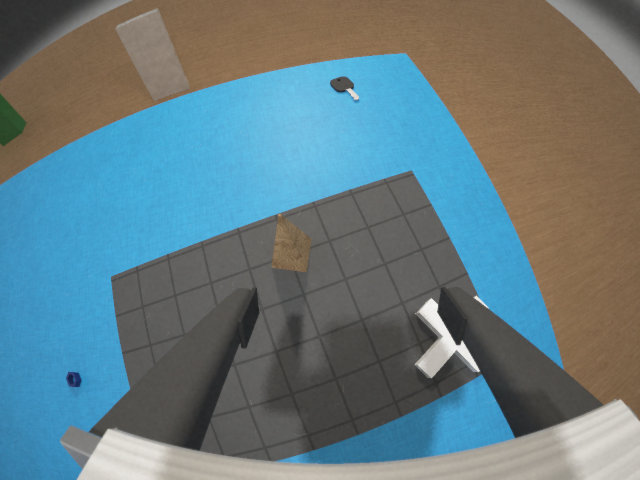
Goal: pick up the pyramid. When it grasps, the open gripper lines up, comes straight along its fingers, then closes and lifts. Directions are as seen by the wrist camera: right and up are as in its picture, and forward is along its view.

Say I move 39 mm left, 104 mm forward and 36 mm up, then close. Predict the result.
It's held firmly, and lifts cleanly.

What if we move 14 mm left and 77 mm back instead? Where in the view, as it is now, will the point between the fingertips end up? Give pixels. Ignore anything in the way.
(315, 386)

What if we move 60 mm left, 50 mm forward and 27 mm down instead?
(242, 326)

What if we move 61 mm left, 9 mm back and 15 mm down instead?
(206, 337)

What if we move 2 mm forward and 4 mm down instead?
(350, 309)
